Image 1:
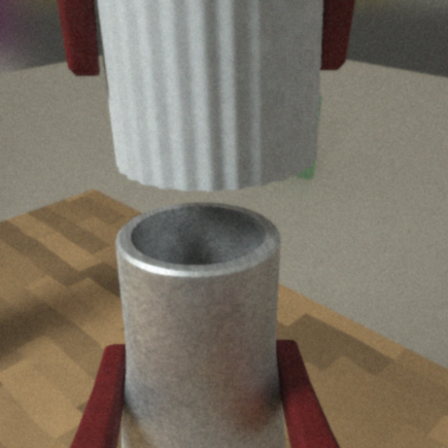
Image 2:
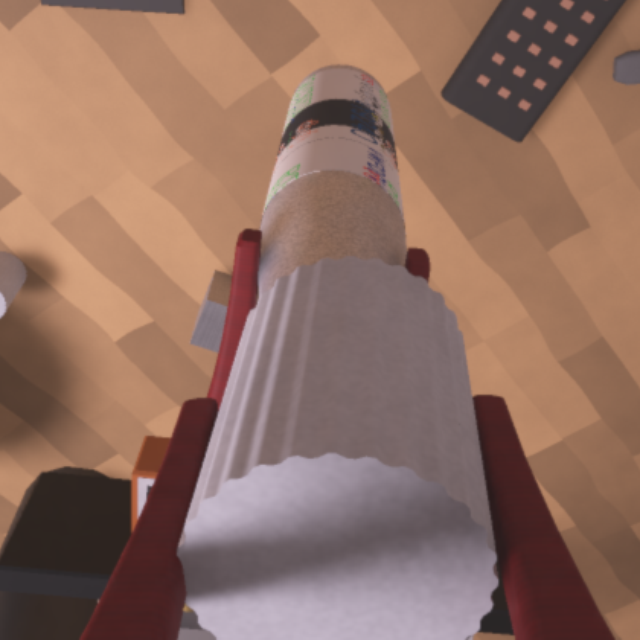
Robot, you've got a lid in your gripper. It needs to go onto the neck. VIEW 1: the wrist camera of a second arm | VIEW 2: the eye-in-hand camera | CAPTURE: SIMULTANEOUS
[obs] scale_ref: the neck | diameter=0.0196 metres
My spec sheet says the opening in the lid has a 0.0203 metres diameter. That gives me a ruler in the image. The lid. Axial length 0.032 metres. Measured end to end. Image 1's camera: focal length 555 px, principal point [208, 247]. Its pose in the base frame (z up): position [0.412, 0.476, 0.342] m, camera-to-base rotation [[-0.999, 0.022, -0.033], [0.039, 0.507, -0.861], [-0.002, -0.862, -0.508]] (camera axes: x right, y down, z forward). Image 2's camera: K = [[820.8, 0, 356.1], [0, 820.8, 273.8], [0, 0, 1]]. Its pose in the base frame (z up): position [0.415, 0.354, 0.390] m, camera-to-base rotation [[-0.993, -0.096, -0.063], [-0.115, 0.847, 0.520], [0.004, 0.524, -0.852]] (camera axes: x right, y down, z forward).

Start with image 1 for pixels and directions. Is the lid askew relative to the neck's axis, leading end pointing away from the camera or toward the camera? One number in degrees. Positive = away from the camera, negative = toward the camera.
0
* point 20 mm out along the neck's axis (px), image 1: [193, 57]
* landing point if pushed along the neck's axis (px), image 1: [216, 206]
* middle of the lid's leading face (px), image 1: [216, 155]
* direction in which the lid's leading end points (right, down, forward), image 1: [0.05, 0.89, 0.45]
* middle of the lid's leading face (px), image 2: [352, 355]
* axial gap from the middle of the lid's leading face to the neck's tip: 7.0 mm
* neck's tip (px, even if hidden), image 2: [324, 373]
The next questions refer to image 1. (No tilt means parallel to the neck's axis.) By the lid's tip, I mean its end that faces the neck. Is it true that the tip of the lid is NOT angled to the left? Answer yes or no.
yes
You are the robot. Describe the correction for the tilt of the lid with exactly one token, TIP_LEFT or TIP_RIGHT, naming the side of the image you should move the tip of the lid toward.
TIP_LEFT
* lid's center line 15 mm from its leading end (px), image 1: [210, 28]
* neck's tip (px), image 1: [198, 232]
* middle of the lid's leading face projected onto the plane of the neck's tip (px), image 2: [352, 322]
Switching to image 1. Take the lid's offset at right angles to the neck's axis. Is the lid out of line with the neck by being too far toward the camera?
No
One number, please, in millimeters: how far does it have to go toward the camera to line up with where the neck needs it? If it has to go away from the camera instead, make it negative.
+7.8 mm
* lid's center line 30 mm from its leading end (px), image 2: [337, 561]
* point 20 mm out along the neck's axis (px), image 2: [318, 486]
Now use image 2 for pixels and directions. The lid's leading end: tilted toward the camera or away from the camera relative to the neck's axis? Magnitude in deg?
away, 1°
